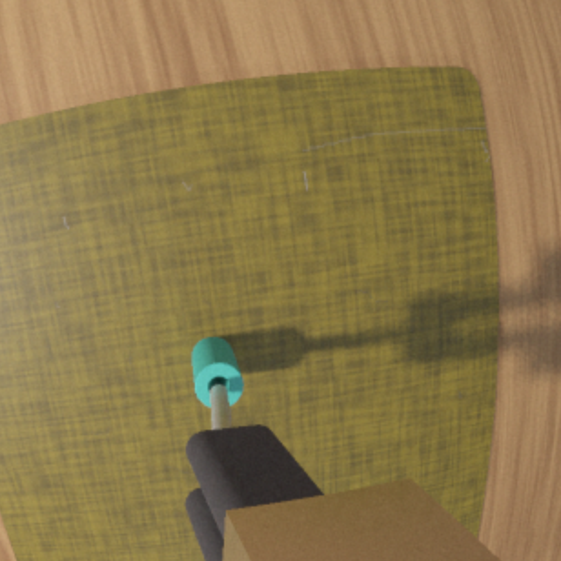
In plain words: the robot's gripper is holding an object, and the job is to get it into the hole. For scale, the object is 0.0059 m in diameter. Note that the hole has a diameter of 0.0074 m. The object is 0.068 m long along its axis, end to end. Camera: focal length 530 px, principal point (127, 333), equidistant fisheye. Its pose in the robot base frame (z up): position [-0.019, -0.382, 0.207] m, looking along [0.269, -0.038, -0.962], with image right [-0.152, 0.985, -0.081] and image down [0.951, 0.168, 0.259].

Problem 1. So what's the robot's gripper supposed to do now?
Tilt the object's back end 3 degrees right, pivoting on its tip. Move the object 0.6 mm right. Then slide it straight in.
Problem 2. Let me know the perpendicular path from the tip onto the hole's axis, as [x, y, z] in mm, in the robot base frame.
[-0.2, 0.6, 0.0]
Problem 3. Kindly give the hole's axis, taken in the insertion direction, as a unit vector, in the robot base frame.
[0.00, 0.00, -1.00]
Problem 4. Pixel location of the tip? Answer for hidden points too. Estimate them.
(218, 391)
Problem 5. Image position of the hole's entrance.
(219, 386)
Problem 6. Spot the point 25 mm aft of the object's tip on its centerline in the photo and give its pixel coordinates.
(221, 422)
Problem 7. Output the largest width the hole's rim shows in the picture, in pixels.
21 px
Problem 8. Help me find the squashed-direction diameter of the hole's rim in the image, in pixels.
19 px
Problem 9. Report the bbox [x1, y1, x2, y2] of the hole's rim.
[209, 376, 229, 396]
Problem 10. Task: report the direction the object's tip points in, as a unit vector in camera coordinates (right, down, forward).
[0.13, -0.26, 0.96]
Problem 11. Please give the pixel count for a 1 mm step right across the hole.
2.9
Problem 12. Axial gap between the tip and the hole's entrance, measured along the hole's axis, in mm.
5.1 mm
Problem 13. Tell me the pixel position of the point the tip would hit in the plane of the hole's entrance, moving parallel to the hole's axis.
(217, 386)
